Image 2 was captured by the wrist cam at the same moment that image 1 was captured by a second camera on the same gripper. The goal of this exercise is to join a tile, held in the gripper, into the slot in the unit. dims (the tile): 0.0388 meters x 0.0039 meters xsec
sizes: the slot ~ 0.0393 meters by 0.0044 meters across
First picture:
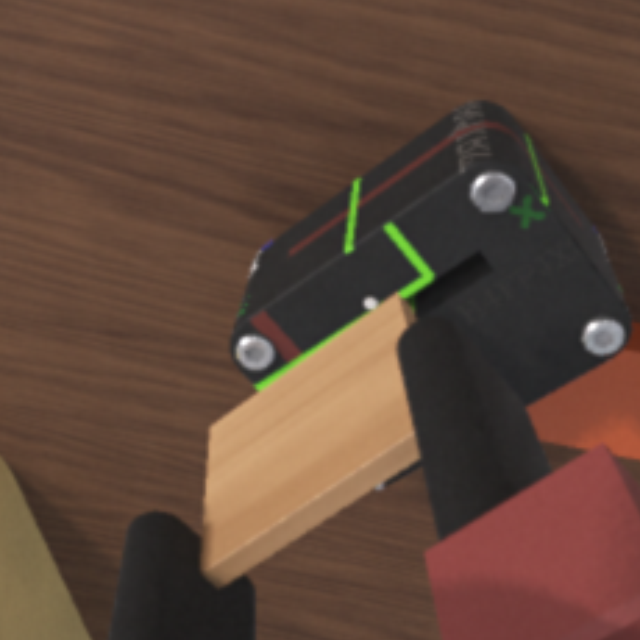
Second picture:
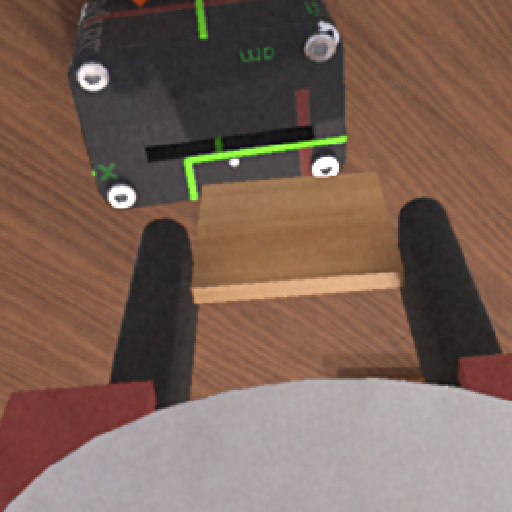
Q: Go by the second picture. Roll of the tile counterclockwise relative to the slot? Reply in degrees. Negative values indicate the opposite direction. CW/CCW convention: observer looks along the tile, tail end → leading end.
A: 0
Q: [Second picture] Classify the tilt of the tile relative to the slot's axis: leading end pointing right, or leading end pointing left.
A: right
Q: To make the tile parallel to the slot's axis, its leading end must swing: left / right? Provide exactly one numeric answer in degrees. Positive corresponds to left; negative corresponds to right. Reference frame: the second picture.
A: 5
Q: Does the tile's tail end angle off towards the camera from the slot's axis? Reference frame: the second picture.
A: yes
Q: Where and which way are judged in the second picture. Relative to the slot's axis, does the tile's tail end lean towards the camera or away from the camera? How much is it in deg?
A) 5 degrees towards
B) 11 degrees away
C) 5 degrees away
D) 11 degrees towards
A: A
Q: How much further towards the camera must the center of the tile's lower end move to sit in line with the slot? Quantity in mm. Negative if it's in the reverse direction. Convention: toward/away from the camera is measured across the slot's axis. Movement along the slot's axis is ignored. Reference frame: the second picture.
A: 7
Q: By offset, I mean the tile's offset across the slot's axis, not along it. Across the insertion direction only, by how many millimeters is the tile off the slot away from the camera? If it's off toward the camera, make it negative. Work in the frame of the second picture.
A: +7 mm
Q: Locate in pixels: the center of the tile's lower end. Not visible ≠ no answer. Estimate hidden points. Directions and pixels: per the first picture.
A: (308, 369)
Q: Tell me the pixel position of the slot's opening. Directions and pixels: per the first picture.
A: (388, 323)
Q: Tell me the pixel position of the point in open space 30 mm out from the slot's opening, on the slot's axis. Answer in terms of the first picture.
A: (384, 425)
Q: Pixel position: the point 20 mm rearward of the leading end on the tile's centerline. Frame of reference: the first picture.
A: (314, 442)
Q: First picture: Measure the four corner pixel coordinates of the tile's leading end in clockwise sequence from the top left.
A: (210, 426), (397, 291), (412, 308), (226, 440)
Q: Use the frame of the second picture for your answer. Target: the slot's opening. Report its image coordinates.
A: (231, 143)
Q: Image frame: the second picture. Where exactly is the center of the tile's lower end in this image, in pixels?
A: (289, 185)
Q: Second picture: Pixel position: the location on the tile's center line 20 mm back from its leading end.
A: (294, 238)
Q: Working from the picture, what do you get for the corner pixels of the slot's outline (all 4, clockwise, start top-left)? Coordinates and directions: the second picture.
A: (145, 147), (315, 124), (315, 140), (148, 162)
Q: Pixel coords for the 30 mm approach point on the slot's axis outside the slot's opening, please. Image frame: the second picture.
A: (244, 225)
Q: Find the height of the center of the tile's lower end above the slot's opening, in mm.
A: 11
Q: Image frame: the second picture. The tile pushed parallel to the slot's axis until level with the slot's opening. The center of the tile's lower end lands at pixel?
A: (282, 157)
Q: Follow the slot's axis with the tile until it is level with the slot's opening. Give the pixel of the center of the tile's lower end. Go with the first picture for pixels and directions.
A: (314, 334)
